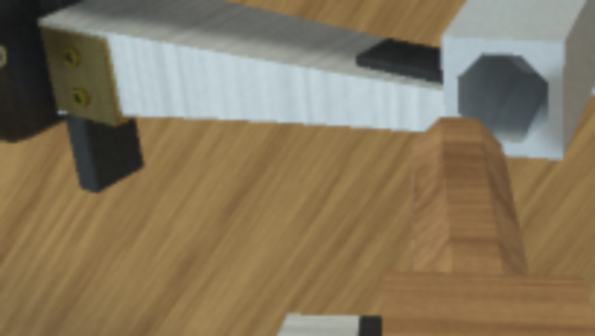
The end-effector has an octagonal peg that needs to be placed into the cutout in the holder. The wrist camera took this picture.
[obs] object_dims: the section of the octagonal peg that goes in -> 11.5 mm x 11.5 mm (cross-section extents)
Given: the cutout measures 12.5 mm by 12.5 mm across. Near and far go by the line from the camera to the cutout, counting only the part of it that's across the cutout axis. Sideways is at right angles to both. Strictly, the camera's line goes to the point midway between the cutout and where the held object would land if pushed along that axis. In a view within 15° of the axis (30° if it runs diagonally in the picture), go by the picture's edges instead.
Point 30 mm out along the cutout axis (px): (445, 199)
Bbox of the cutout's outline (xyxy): [457, 53, 548, 142]
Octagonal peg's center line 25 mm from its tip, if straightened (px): (402, 252)
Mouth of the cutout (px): (502, 98)
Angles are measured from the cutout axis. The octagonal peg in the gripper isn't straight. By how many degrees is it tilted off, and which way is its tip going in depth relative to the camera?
15°, tip away from the camera
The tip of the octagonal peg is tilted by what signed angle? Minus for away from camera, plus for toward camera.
-15°
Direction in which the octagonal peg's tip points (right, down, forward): [0.00, -0.46, 0.89]
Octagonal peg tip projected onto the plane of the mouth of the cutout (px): (477, 123)
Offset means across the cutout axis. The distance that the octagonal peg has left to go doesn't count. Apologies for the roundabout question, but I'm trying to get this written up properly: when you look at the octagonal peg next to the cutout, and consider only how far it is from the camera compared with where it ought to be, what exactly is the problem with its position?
It's too far from the camera
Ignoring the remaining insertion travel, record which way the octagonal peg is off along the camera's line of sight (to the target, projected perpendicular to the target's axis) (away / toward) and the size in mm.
Away, 5.0 mm
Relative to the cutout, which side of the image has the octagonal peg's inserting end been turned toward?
Left
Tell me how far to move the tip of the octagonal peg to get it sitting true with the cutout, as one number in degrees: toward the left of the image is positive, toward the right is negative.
-11°
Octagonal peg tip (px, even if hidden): (456, 160)
